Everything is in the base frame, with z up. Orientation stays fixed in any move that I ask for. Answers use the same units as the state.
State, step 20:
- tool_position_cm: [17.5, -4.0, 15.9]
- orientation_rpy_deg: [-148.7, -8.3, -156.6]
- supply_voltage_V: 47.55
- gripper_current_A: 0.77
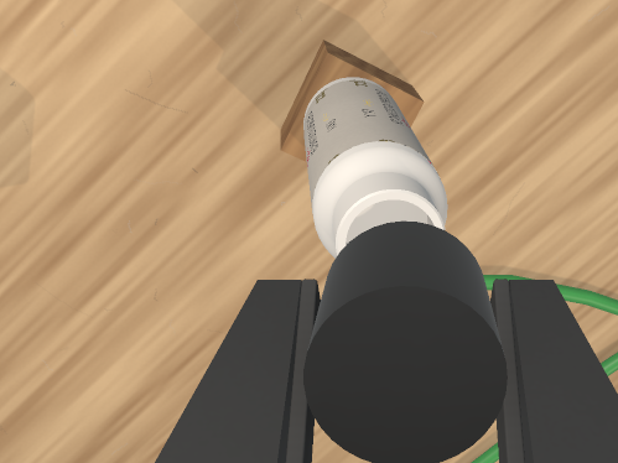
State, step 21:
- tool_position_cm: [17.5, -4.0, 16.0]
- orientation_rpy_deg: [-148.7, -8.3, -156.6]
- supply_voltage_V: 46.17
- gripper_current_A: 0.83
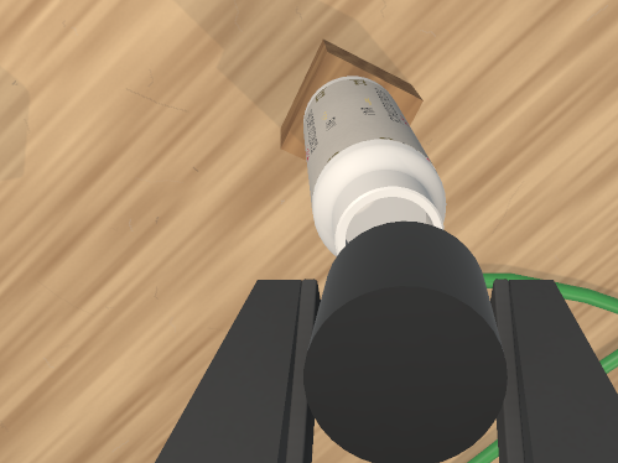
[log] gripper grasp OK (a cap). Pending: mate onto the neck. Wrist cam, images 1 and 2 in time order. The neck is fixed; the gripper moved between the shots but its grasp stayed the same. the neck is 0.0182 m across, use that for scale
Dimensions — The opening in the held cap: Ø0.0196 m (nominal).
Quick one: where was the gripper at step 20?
[17.5, -4.0, 15.9]
